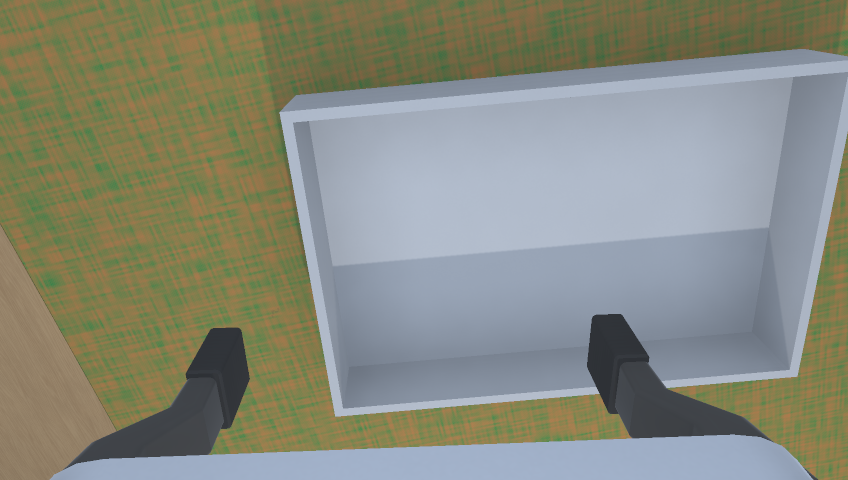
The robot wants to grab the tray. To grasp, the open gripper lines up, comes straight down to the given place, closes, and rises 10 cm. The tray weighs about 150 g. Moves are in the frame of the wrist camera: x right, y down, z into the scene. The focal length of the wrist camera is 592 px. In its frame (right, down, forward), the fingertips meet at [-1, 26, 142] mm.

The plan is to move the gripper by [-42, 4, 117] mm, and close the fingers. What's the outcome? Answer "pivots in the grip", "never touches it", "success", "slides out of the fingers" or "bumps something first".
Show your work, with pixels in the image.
Open fingertips: [230, 311] and [418, 305]
Their height above the table: 15 mm
Way in: clear.
The fingers overlap it by 19 mm from their tips.
Width at the pads: 4 mm
Once gripped, the pads press on it head-on.
Weight: about 150 g
Center of mass: [553, 235], 102 mm horizontally from the middle of where it's gripped
The pads can hold that.
Answer: success
